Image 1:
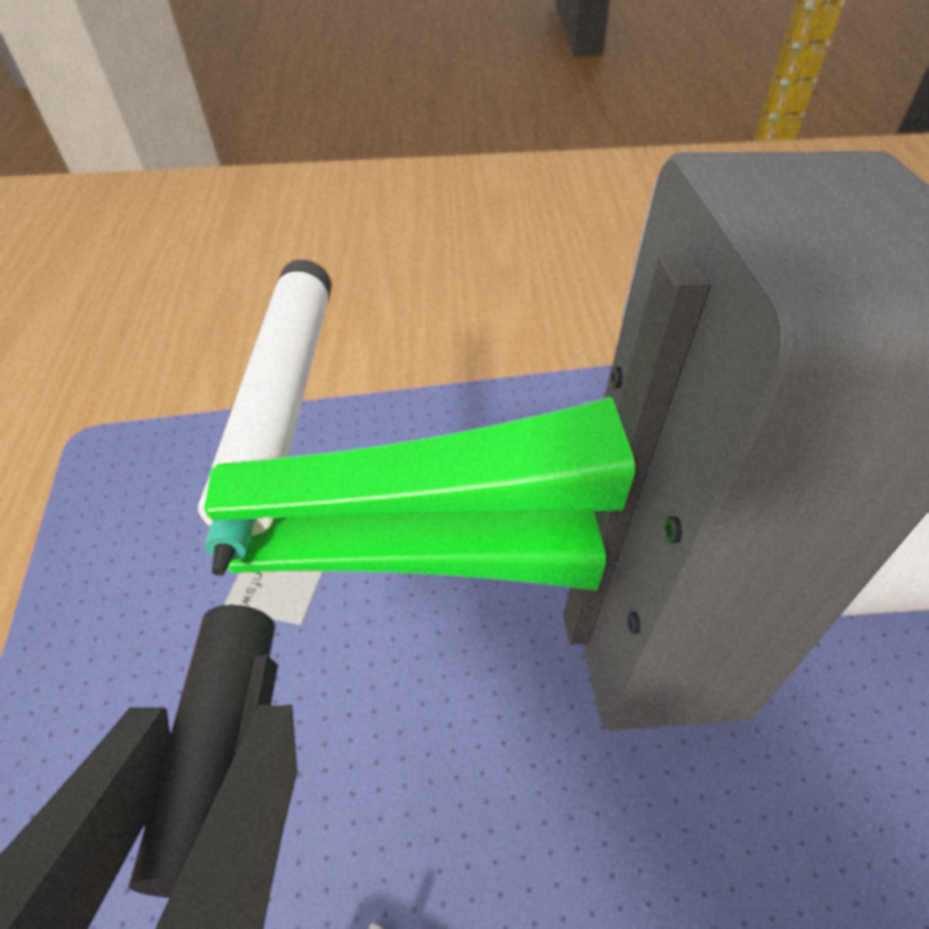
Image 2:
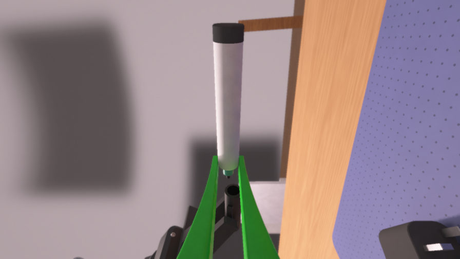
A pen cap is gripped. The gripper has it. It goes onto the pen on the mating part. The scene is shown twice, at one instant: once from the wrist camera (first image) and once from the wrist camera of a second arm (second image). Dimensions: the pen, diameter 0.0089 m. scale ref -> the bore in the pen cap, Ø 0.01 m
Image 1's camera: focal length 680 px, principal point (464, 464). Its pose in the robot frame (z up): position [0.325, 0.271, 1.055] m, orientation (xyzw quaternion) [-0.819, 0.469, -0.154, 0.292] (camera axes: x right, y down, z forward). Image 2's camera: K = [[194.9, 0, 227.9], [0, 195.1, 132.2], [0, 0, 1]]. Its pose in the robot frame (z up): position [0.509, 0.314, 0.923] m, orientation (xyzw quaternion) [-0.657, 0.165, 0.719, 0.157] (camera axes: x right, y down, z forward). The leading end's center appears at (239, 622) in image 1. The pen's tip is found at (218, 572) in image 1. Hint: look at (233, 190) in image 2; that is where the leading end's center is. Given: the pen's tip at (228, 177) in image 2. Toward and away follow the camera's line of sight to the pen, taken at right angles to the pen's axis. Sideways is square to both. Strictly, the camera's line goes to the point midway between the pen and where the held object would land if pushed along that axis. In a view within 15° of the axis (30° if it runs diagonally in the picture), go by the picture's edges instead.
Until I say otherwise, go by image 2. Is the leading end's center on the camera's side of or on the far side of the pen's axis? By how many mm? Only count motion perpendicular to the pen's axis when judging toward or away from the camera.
Camera's side, 5 mm
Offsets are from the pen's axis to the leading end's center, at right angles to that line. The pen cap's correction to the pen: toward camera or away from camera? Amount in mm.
Away from camera, 5 mm.
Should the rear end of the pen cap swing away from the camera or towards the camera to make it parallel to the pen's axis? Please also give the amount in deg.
Away, 1°
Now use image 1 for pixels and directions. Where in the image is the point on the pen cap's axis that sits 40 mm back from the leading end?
(186, 850)
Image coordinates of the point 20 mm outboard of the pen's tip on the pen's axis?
(189, 666)
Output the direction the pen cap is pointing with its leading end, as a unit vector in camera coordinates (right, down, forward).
[-0.02, -0.73, 0.68]
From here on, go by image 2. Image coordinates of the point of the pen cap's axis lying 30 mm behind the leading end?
(232, 214)
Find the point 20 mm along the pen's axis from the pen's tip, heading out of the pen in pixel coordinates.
(228, 194)
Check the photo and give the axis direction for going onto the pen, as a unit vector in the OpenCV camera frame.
[0.00, -0.83, -0.55]
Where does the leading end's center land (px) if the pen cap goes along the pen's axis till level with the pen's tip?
(233, 182)
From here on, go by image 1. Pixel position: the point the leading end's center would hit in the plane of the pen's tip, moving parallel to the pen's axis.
(249, 584)
